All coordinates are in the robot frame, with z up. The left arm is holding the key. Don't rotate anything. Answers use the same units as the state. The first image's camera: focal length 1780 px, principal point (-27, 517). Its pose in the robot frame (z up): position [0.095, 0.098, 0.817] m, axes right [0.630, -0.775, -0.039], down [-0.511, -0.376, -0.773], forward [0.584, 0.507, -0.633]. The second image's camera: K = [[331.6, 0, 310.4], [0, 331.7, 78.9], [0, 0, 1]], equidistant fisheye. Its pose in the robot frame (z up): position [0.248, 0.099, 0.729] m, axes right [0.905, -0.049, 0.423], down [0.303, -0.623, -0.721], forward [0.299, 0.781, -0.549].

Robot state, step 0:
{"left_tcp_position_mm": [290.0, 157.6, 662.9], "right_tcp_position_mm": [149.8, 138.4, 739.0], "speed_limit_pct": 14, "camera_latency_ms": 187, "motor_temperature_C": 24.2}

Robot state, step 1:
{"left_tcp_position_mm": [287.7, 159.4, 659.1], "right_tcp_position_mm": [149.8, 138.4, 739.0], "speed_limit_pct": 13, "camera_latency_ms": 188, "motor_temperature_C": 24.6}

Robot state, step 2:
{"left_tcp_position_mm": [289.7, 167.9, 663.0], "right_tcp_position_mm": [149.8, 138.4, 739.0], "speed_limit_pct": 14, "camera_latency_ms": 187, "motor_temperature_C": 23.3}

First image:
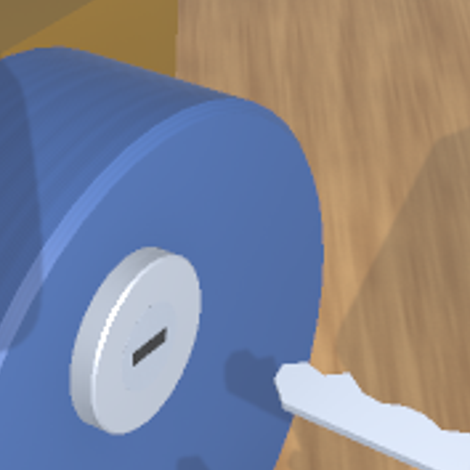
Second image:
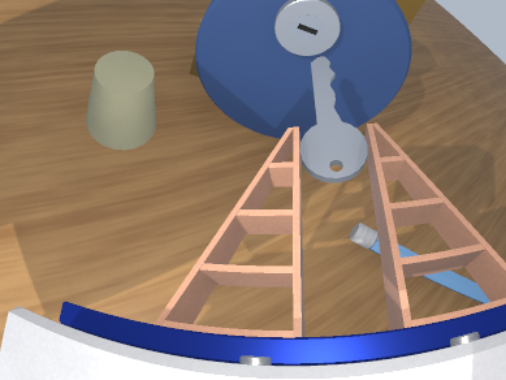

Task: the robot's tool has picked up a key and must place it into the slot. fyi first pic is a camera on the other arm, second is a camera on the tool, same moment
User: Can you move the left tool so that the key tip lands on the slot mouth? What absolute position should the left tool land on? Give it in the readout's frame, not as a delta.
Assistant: [284.7, 187.7, 662.8]
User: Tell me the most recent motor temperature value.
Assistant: 23.3 C
